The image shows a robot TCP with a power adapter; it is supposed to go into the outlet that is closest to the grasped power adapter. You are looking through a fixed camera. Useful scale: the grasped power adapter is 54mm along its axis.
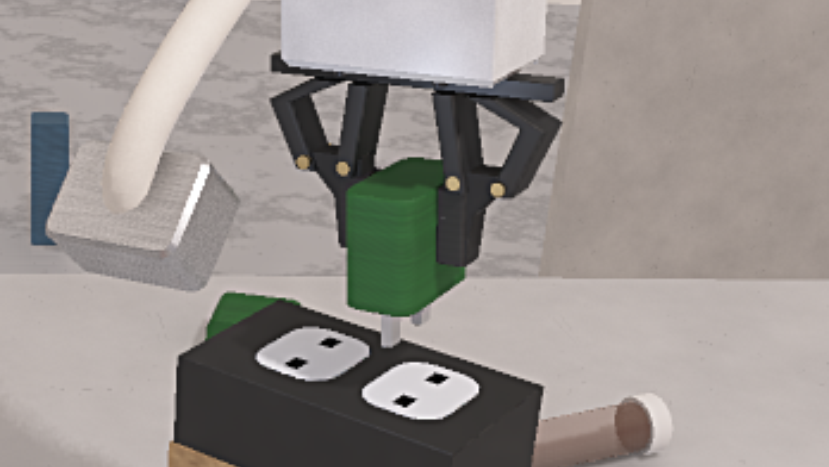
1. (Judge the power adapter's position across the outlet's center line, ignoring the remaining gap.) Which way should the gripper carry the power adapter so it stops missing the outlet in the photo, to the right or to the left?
It should carry it to the right.
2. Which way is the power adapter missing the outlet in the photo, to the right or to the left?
It's missing it to the left.
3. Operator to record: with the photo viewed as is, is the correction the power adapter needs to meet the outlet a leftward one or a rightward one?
Rightward
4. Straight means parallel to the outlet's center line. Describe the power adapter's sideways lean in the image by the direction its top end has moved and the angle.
Left, 5.2°
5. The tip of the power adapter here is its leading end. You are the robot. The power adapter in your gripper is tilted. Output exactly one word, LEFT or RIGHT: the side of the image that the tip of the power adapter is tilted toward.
RIGHT
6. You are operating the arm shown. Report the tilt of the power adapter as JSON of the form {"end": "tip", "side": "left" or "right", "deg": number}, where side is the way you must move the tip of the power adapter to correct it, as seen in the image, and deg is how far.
{"end": "tip", "side": "left", "deg": 5.2}
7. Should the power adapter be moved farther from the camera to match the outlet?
No
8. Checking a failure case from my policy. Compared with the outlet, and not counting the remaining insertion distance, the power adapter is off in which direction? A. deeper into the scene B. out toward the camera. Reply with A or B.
A
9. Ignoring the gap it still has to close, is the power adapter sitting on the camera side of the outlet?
No
